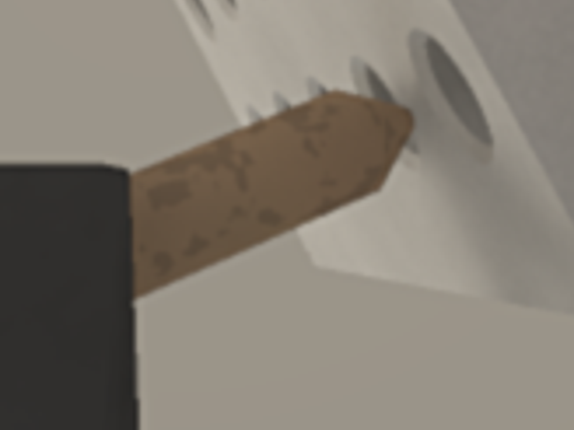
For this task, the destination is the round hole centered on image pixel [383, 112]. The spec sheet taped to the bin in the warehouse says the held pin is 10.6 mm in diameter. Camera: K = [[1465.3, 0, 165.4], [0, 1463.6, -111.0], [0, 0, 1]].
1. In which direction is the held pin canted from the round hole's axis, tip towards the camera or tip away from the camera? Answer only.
away
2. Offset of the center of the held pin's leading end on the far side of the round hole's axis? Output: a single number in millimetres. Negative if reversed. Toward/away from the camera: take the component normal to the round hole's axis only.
-9.2
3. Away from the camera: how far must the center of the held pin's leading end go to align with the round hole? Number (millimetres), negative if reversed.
+9.2
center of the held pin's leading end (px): (408, 117)
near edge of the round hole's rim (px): (395, 106)
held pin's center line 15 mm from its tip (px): (277, 174)
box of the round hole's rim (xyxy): [355, 65, 412, 160]
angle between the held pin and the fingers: 62.4°
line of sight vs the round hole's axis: 75.8°
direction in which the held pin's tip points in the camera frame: [0.89, -0.30, 0.35]
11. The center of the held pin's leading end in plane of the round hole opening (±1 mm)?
yes
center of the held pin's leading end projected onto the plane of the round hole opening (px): (411, 116)
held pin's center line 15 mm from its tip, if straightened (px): (276, 190)
